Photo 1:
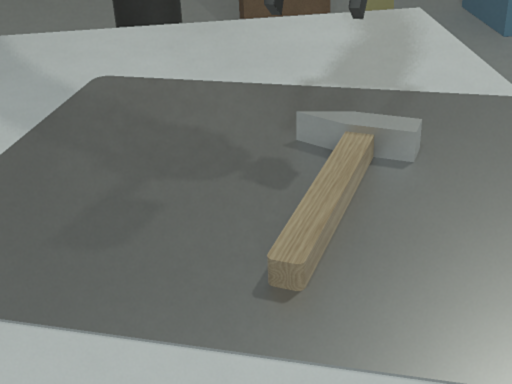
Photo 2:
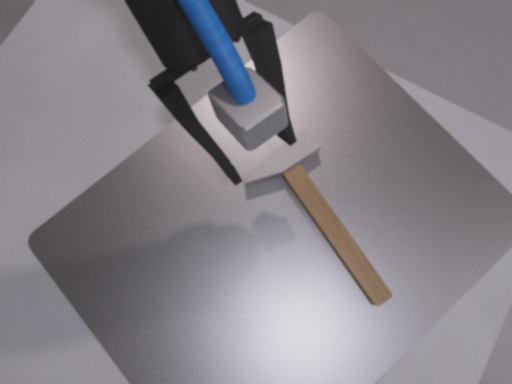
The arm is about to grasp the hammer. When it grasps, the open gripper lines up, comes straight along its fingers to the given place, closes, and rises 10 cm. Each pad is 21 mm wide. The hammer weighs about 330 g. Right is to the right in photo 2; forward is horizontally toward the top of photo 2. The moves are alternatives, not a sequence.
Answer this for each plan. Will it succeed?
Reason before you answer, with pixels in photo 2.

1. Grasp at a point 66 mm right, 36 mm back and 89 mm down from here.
Open fingertips: (304, 230) and (341, 202)
Their height above the table: 11 mm
Way in: clear.
The fingers overlap it by 15 mm from their tips.
Width at the pads: 22 mm
Once gripped, the pads press on it head-on.
Weight: about 330 g
Center of mass: (291, 166)
The pads can hold that.
Answer: Yes

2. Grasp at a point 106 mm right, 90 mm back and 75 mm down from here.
Open fingertips: (347, 283) and (386, 252)
Their height above the table: 25 mm
Way in: clear.
Between the pads: nothing. They close 2 mm short of it.
Answer: No

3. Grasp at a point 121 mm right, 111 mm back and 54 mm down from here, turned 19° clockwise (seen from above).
Open fingertips: (365, 298) and (415, 281)
Their height above the table: 46 mm
Way in: clear.
Between the pads: nothing. They close 28 mm short of it.
Answer: No
